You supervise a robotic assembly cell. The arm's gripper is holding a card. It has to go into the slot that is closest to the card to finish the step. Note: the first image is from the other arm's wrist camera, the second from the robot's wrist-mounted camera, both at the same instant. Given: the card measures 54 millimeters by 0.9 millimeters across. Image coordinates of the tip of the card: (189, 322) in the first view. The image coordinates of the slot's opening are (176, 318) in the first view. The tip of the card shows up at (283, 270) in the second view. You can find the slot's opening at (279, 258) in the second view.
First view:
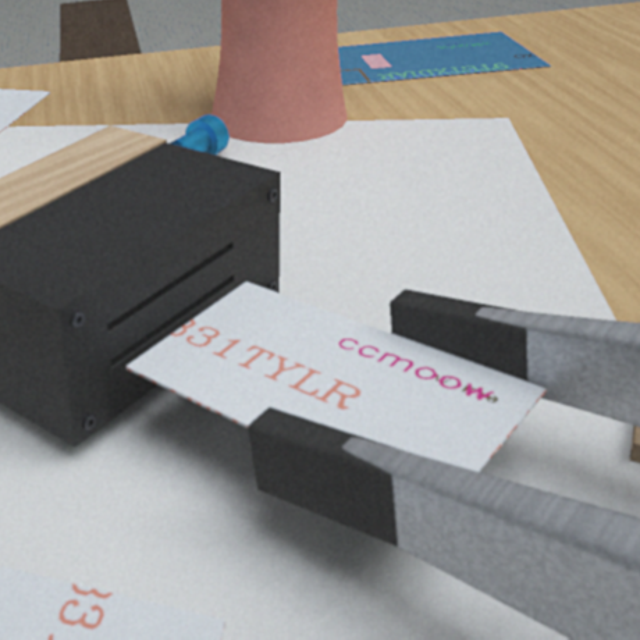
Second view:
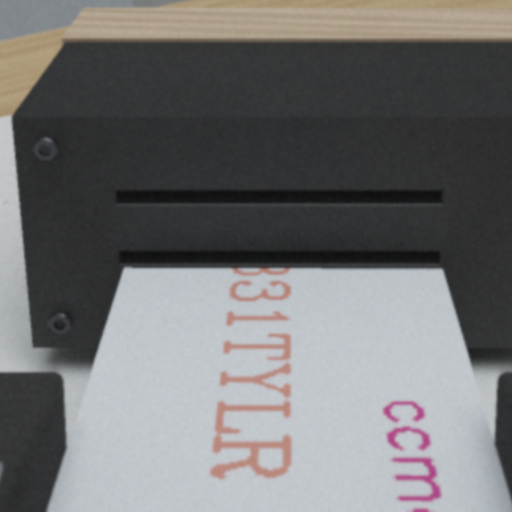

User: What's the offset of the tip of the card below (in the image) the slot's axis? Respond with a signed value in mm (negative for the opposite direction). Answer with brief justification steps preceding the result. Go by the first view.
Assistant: Leading end at (189, 322), slot at (176, 318)
Gap along the axis ≈ 4.2 mm
Pushed straight in, it lands at (178, 317)
Its miss has a component of 1.1 px toward the top of the picture
Scale that way ≈ 3.47 px/mm
Offset = 1.1 / 3.47 = 0.3 mm
So: -0.3
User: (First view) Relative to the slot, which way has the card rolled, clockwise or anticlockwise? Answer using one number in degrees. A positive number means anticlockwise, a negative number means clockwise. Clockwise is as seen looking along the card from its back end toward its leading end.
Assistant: 0
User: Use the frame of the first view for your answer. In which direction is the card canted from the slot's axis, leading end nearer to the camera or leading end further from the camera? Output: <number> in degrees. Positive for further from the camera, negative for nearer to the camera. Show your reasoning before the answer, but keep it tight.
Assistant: If it were straight, the card would be seen about 58° from end-on
It's seen about 57° from end-on
Its back end leans 58 - 57 = 1° nearer to the camera, so its leading end points further from the camera
So: 1
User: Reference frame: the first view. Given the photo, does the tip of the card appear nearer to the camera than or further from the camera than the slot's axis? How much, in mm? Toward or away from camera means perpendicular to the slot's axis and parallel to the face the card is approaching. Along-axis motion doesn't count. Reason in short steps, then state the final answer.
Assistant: The first view: leading end at (189, 322), slot at (176, 318)
The second view: leading end at (283, 270), slot at (279, 258)
Let g be the gap along the axis, d the offset away from the first view's camera, and s the offset downward in the first view
s ≈ -0.3 mm
In the first view it looks 3.8 mm out along the axis: 0.84 g + 0.54 d = 3.8
In the second view it looks 0.7 mm across the axis (right is positive): 0.76 d - 0.65 s = 0.7
Solving: g = 4.1 mm, d = 0.7 mm
So: Further, 0.7 mm
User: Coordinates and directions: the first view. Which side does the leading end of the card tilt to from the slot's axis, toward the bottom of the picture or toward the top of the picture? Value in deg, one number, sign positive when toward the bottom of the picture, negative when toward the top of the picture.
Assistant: 0
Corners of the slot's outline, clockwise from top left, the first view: (111, 360), (233, 274), (234, 281), (111, 367)
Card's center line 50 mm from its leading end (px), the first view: (348, 388)
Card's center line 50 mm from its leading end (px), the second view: (281, 460)
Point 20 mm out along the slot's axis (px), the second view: (279, 318)
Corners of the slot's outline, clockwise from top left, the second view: (119, 252), (439, 252), (438, 264), (120, 264)
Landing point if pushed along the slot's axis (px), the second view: (283, 259)
